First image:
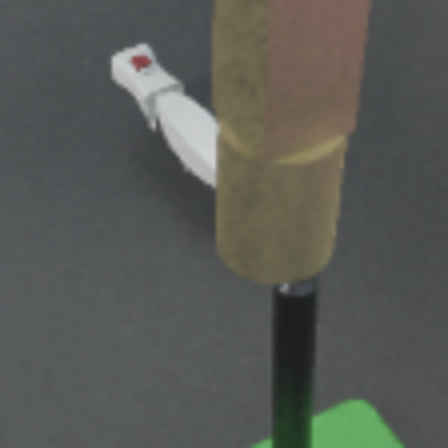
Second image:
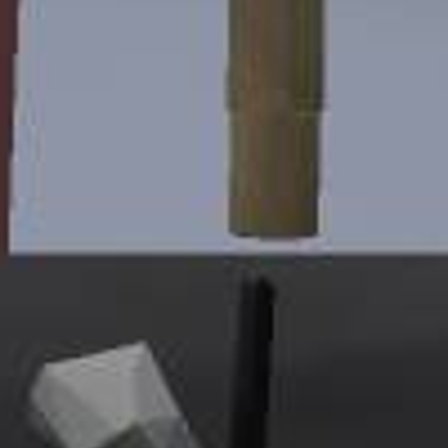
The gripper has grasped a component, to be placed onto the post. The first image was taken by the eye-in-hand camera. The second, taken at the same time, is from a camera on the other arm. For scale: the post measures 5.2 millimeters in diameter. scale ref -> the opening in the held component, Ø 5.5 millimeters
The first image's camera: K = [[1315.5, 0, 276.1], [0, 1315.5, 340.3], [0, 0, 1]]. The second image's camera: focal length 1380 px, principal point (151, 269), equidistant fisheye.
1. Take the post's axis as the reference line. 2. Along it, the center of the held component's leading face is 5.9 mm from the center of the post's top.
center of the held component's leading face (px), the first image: (274, 241)
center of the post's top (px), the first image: (296, 273)
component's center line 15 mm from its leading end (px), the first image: (281, 138)
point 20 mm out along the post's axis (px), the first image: (299, 140)
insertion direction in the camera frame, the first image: [0.00, 0.63, 0.78]
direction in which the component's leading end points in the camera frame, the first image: [-0.05, 0.63, 0.78]
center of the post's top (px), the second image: (258, 275)
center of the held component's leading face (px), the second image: (273, 234)
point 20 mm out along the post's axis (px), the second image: (266, 135)
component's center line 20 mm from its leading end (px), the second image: (275, 94)
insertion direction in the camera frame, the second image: [-0.05, 0.99, 0.13]
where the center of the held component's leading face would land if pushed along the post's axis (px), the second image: (270, 275)
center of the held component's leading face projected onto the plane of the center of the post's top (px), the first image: (274, 278)

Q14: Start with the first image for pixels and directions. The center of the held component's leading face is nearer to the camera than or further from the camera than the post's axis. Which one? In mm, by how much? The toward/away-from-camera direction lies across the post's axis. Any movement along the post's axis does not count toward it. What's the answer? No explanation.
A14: nearer, 0.8 mm

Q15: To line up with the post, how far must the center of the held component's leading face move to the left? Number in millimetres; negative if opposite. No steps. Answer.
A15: -2.4

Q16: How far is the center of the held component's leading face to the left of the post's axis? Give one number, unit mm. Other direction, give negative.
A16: 2.4

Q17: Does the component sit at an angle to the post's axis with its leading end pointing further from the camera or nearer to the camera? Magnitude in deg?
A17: 0°

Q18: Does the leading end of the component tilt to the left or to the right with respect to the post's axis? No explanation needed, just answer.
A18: left
